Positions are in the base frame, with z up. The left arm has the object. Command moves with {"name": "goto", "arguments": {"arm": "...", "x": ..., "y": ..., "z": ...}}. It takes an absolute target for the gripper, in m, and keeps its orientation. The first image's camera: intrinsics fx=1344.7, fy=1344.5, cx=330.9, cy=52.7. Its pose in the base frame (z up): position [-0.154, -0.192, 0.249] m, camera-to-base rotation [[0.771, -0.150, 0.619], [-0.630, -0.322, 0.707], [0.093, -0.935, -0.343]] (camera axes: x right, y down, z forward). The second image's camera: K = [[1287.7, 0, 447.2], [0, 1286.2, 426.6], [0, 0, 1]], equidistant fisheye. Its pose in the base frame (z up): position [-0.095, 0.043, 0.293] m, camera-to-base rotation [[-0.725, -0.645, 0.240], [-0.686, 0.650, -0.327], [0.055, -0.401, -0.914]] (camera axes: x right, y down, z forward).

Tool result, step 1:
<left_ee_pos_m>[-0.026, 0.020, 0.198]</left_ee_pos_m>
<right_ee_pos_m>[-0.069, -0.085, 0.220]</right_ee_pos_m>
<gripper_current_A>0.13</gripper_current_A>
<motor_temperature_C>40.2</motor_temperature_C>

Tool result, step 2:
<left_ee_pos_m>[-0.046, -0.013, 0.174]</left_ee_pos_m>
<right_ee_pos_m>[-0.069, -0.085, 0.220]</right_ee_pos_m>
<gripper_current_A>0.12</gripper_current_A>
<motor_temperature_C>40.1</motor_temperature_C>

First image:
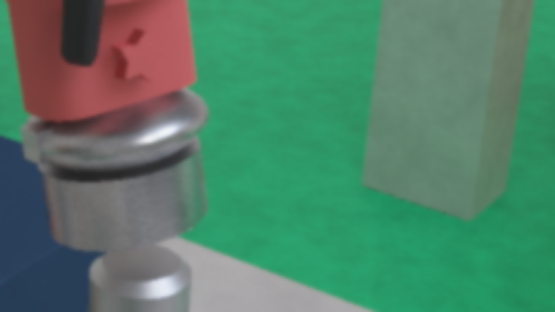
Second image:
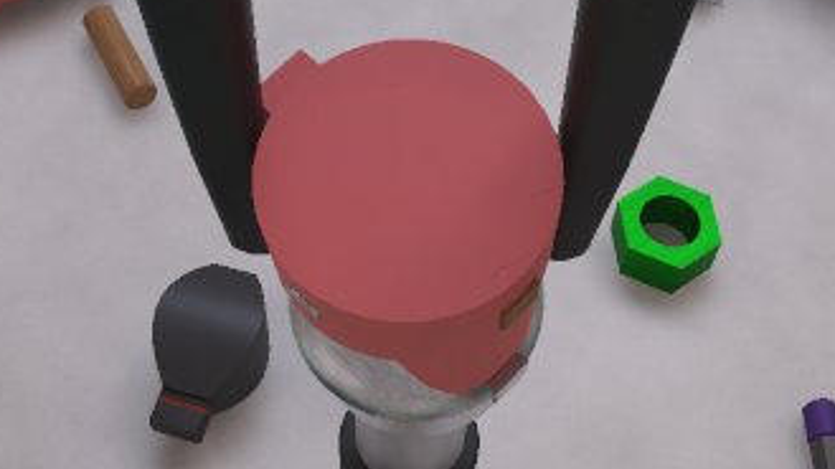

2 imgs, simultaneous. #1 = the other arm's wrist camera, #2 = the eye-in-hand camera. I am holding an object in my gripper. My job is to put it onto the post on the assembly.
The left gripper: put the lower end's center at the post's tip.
{"name": "goto", "arguments": {"arm": "left", "x": -0.044, "y": -0.015, "z": 0.166}}
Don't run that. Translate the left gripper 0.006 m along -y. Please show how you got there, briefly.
Now at [-0.046, -0.013, 0.174]
Move by [0.000, -0.006, 0.000]
x: -0.046 + 0.000 = -0.046
y: -0.013 - 0.006 = -0.019
z: 0.174 + 0.000 = 0.174
Answer: {"name": "goto", "arguments": {"arm": "left", "x": -0.046, "y": -0.019, "z": 0.174}}
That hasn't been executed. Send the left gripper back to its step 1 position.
{"name": "goto", "arguments": {"arm": "left", "x": -0.026, "y": 0.020, "z": 0.198}}
